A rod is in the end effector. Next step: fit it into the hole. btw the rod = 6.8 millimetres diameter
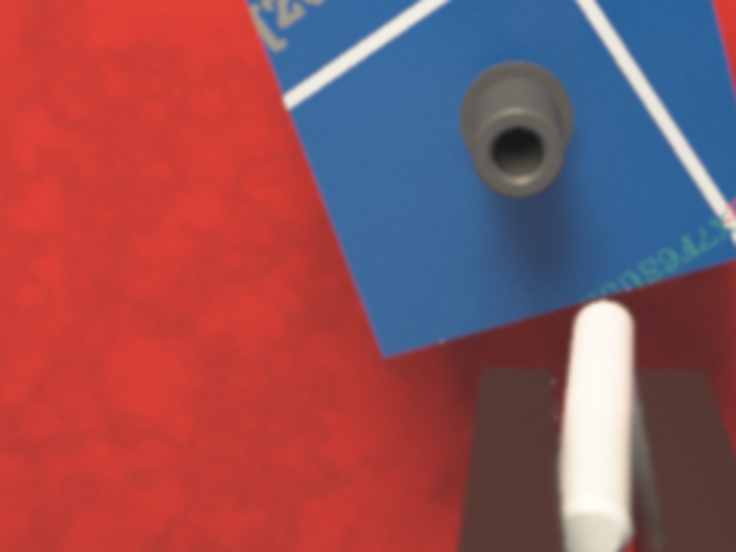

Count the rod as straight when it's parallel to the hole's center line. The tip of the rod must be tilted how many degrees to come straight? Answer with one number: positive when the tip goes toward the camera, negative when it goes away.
+5°
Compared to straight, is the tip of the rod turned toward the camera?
No
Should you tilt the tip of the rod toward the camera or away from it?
toward
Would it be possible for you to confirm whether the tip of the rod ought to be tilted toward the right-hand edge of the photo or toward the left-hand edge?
It ought to be tilted toward the left-hand edge.
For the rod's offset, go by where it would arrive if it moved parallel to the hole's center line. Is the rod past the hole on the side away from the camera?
Yes
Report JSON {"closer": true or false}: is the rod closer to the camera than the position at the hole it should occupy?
{"closer": false}
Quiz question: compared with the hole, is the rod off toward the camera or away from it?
Away from it
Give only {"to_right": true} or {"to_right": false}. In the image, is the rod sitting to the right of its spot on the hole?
{"to_right": true}
